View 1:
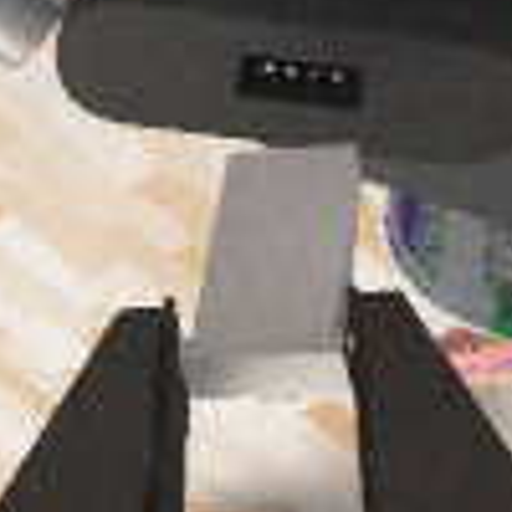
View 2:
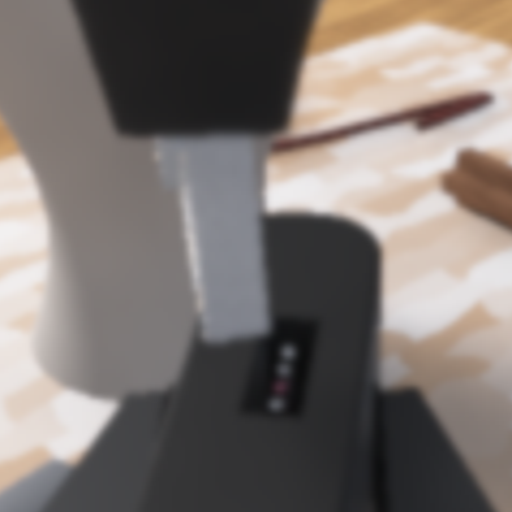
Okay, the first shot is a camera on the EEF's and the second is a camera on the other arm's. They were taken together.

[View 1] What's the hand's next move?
Swing the held wire connector's rear end 4° to the right, pivoting on its tip. Twist it 19° clockwise, as seen from its rear end. Move the held wire connector 4 mm toward the viewer. Then push it straight in.
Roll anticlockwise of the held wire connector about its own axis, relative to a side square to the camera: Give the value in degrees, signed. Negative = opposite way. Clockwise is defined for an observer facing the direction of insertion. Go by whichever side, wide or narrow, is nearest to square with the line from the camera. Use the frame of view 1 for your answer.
17
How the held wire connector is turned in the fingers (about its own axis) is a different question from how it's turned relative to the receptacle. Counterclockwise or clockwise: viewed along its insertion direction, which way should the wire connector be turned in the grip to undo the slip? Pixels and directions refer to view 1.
It should be turned clockwise in the grip.
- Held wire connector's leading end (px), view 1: (296, 165)
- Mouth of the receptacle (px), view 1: (302, 83)
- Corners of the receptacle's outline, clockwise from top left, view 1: (241, 52), (370, 70), (360, 112), (235, 95)
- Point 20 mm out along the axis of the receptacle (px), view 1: (295, 246)
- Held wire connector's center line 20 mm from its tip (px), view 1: (269, 347)
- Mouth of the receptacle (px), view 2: (281, 364)
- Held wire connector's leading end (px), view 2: (228, 296)
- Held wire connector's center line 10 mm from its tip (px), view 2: (215, 179)
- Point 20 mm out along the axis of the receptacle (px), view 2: (268, 144)
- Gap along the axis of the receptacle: 7 mm
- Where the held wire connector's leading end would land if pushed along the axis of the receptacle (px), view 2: (234, 362)
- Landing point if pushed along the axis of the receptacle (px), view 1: (298, 115)
